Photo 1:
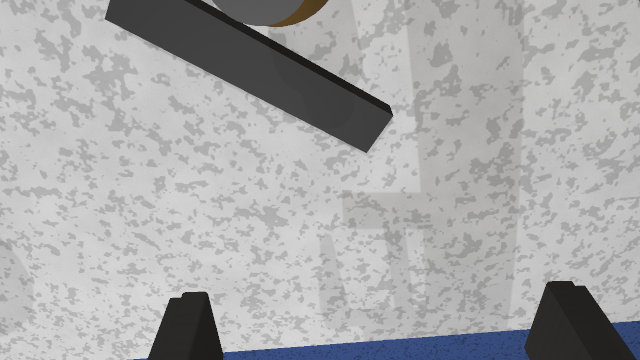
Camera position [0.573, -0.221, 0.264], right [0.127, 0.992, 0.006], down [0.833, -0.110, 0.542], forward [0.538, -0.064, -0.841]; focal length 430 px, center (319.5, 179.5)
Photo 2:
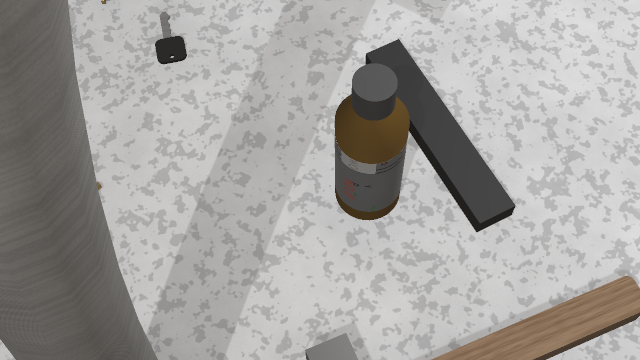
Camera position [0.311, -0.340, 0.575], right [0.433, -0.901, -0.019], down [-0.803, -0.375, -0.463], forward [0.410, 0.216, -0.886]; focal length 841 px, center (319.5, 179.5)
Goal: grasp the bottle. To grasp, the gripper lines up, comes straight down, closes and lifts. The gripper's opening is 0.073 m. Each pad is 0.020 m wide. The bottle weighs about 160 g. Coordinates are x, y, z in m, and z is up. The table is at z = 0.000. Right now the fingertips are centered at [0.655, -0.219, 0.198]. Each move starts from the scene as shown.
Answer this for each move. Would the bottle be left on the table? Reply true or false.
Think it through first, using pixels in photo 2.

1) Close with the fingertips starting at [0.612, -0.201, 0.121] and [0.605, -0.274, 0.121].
Open fingertips: [339, 53] and [438, 100]
Their height above the table: 0.121 m
Way in: clear.
The fingers overlap it by 0.001 m from their tips.
They meet a corner or a slope.
That's too steep for friction to hold.
Answer: true

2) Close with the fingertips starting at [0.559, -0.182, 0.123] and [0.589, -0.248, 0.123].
Open fingertips: [276, 103] and [391, 103]
Their height above the table: 0.123 m
Way in: a finger hits the bottle at [397, 84].
Answer: true
